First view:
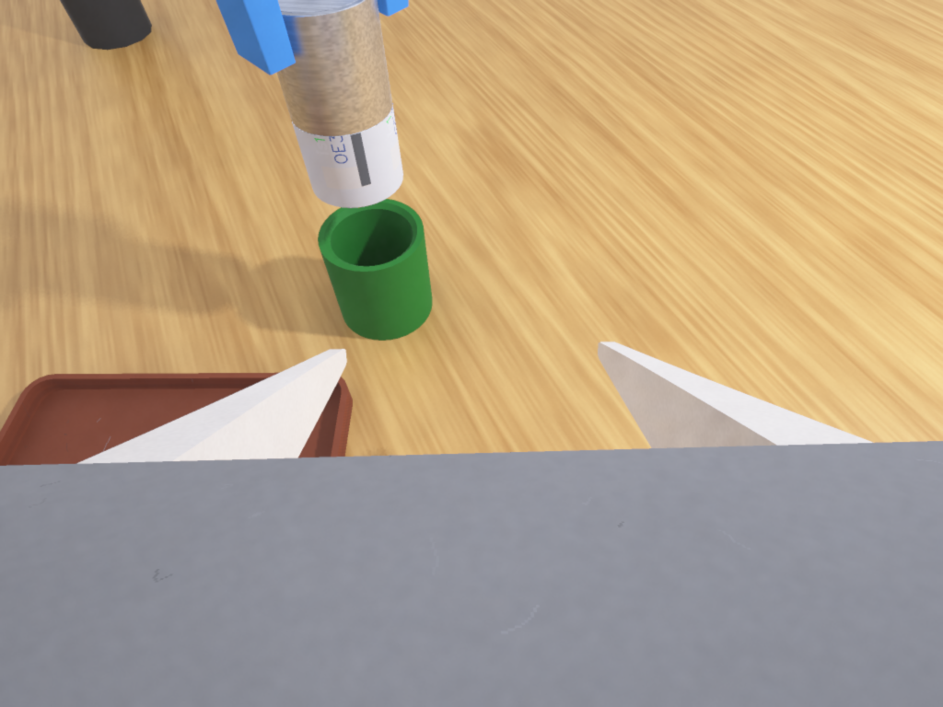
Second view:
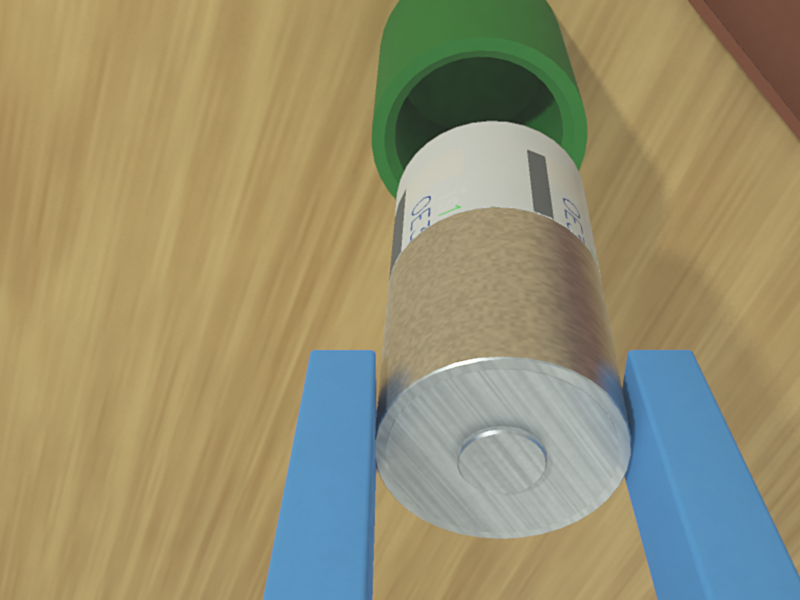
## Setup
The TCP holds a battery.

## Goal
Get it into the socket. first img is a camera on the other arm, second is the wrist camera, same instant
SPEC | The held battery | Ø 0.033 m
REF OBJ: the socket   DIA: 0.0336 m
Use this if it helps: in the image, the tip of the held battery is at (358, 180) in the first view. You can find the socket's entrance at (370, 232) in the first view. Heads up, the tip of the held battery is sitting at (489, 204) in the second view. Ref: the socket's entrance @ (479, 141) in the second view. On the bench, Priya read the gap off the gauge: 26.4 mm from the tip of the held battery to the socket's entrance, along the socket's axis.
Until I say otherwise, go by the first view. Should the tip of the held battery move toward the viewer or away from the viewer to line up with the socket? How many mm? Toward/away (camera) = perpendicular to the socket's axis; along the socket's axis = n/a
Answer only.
1.0 mm away
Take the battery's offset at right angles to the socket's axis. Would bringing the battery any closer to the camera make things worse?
Yes
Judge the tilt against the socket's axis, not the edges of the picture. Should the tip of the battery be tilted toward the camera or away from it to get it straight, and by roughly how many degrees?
Away from the camera, 3°
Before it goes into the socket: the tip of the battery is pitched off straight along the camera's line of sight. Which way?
Toward the lens
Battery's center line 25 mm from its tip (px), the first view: (343, 114)
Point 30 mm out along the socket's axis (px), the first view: (356, 169)
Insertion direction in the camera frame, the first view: [0.02, 0.57, 0.82]
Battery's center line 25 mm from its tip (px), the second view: (493, 289)
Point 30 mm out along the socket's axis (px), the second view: (486, 218)
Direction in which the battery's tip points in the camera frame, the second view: [0.05, -0.60, 0.79]
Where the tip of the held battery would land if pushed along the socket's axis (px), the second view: (482, 138)
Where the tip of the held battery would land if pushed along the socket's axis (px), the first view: (370, 234)
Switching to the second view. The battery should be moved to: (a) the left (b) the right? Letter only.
a
